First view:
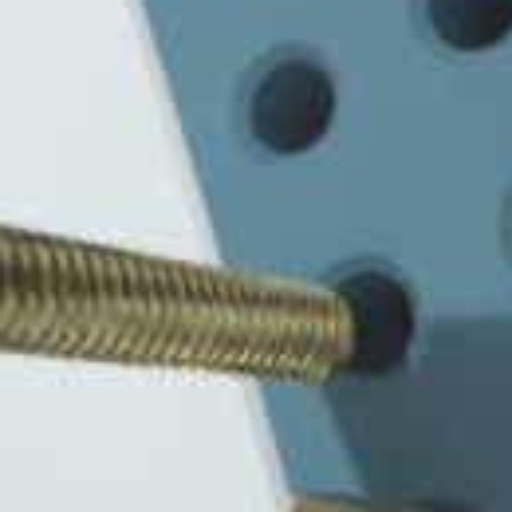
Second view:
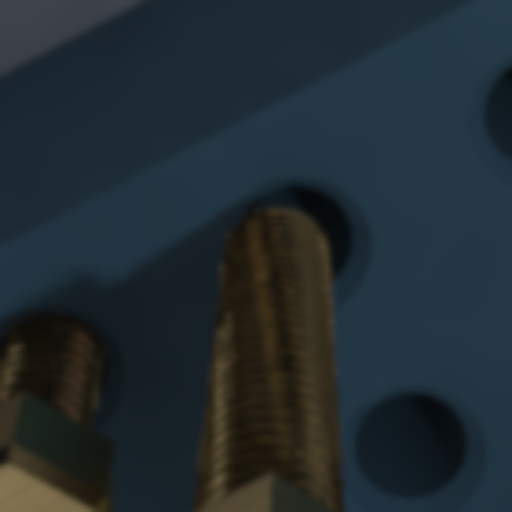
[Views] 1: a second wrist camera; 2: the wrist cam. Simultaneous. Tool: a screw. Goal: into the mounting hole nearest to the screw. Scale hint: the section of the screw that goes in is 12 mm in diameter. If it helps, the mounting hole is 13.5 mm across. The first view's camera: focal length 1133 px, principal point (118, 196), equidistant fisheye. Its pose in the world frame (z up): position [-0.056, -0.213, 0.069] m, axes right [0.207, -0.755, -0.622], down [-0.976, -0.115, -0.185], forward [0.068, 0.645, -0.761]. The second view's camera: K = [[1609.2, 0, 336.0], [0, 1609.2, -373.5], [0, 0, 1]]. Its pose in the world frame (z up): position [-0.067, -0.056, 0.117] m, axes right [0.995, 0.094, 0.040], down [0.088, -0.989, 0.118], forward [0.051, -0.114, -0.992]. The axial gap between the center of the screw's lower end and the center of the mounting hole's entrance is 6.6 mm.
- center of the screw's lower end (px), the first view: (314, 334)
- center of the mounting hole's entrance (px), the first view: (359, 323)
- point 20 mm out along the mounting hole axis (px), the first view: (278, 306)
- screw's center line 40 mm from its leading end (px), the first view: (66, 298)
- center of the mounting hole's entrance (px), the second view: (295, 248)
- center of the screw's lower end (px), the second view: (276, 257)
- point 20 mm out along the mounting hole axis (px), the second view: (298, 346)
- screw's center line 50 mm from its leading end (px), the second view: (269, 499)
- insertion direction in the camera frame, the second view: [-0.04, -0.12, 0.99]
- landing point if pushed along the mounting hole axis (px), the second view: (276, 228)
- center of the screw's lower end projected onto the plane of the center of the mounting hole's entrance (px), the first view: (339, 339)
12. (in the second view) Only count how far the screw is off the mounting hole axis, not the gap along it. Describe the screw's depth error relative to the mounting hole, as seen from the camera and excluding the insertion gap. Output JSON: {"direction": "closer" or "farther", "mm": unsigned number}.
{"direction": "closer", "mm": 2.6}
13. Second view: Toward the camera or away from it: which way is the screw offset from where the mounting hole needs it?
Toward
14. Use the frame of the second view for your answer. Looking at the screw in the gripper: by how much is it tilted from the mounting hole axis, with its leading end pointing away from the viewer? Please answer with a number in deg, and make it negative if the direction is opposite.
7
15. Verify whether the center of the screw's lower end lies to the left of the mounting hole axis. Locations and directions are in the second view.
yes
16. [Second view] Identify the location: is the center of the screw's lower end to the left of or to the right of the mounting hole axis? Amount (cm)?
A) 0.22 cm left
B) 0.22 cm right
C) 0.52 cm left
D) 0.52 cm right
A
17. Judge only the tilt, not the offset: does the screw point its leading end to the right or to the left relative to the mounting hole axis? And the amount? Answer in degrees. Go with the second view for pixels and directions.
right, 1 deg
